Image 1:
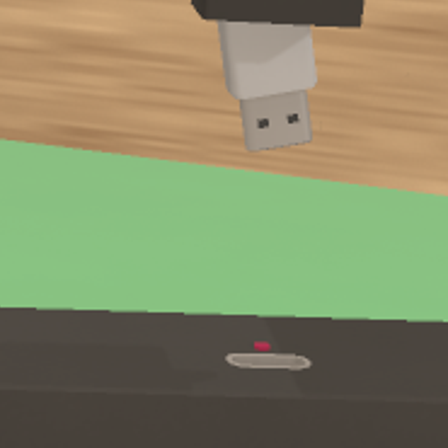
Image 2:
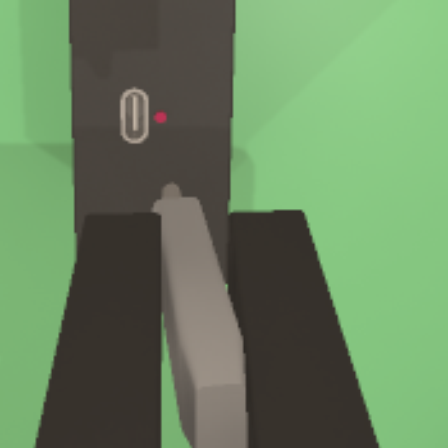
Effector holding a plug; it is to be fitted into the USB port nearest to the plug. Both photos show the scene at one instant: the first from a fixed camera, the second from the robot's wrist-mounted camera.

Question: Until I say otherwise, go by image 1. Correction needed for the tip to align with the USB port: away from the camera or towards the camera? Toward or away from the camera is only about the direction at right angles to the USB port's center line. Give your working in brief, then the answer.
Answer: Image 1: tip at (279, 145), USB port at (268, 361)
Image 2: tip at (171, 210), USB port at (134, 116)
Let g be the gap along the axis, d the offset away from image 1's camera, and s the offset to the right in image 1
s ≈ -1.1 mm
In image 1 it looks 26.0 mm out along the axis: 0.94 g + 0.35 d = 26.0
In image 2 it looks 6.0 mm across the axis (right is positive): 0.99 d - 0.16 s = 6.0
Solving: g = 25.5 mm, d = 5.9 mm
Final answer: towards
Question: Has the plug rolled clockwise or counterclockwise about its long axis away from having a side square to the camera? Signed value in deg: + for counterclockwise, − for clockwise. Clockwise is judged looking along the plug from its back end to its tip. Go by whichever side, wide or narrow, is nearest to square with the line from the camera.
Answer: +10
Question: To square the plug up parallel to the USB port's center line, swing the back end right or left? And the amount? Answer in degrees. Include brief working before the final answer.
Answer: Tip at (279, 145)
10 mm back along its center line: (268, 65)
If it were straight, that would be at (286, 66)
The difference has a component of 18.1 px left
At about 8.36 px/mm, that's 18.1 / 8.36 = 2.2 mm
Its back end leans asin(2.2 / 10) = 13° that way, so its tip points right
Final answer: right, 13°
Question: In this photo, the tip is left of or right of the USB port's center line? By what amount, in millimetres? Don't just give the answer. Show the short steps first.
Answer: Tip at (279, 145), USB port at (268, 361)
Gap along the axis ≈ 25.5 mm
Pushed straight in, it lands at (261, 343)
Its miss has a component of 8.7 px left
Scale that way ≈ 8.22 px/mm
Offset = 8.7 / 8.22 = 1.1 mm
Final answer: left, 1.1 mm
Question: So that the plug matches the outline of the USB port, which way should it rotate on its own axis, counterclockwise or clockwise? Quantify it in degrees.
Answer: clockwise, 1°
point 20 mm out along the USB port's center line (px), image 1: (283, 204)
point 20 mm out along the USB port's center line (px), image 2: (130, 186)
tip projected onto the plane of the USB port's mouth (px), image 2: (170, 117)
